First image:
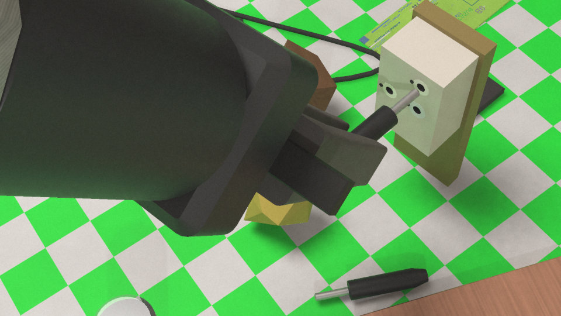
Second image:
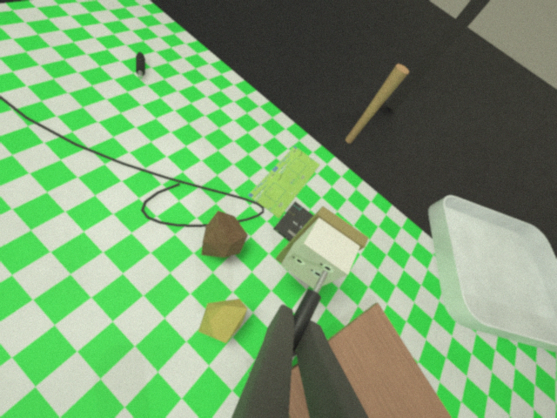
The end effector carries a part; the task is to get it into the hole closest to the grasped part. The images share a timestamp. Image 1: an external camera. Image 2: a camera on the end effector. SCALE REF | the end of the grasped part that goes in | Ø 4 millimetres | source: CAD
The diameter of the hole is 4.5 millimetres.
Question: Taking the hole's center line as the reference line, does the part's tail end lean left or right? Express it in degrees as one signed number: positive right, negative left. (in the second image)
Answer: -1
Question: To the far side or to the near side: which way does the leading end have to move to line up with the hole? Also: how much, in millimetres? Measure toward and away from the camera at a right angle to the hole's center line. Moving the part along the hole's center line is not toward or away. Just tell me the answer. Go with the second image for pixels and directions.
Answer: 0.5 mm to the near side
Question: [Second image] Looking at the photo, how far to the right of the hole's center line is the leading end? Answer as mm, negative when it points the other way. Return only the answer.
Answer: -0.1
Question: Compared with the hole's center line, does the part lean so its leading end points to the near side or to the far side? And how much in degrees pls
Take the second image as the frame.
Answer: 0°
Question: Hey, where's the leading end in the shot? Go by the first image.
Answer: [417, 91]
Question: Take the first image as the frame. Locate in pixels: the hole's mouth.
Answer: [420, 87]
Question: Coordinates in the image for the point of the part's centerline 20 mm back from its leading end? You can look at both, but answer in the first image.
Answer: [386, 117]
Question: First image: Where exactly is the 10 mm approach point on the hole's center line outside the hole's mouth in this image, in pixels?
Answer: [406, 100]
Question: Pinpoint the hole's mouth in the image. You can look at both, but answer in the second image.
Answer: [327, 268]
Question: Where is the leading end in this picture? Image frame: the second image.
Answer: [325, 271]
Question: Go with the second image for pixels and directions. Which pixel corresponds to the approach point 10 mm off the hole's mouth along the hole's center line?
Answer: [321, 280]
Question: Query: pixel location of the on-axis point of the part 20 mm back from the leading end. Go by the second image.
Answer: [312, 296]
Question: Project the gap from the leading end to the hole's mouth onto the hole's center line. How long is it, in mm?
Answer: 2.6 mm
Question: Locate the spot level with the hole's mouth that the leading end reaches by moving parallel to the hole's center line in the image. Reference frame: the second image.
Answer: [327, 268]
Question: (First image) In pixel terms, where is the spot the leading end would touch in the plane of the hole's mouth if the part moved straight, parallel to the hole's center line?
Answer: [420, 88]
